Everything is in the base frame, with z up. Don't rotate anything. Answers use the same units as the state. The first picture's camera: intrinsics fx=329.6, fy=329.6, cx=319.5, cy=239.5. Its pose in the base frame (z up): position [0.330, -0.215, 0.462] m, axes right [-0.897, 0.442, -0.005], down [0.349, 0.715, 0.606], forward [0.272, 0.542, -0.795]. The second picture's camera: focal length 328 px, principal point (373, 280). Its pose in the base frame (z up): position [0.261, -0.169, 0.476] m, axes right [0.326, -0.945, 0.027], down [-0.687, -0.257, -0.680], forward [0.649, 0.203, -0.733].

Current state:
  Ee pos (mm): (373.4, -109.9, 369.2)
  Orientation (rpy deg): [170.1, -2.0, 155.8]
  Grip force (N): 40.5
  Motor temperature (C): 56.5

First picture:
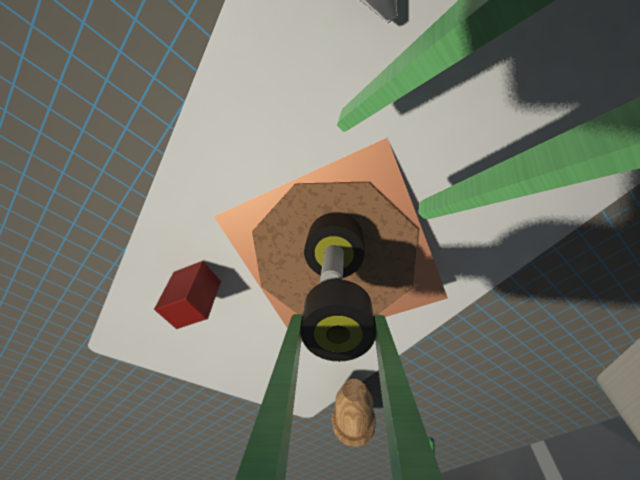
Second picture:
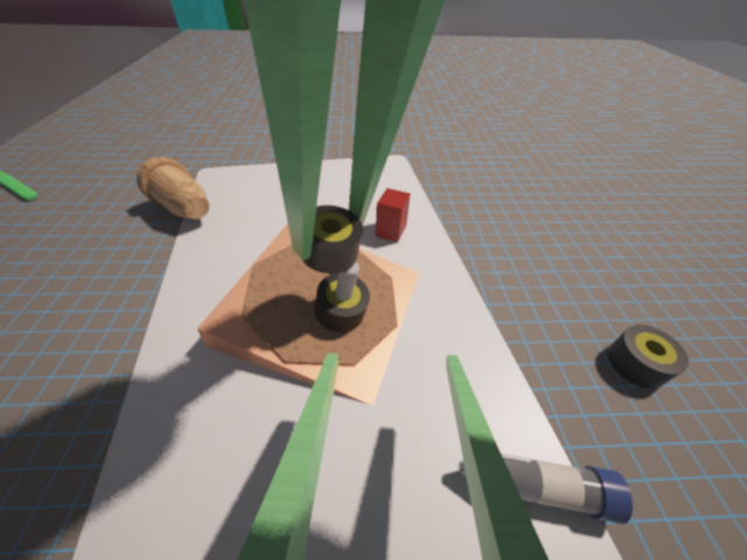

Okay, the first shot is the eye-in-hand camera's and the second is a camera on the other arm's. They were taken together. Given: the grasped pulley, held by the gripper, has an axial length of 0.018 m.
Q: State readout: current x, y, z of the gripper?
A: (373.4, -109.9, 369.2)

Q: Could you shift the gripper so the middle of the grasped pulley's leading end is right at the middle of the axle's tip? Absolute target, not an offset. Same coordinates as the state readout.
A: (370.7, -122.9, 365.9)
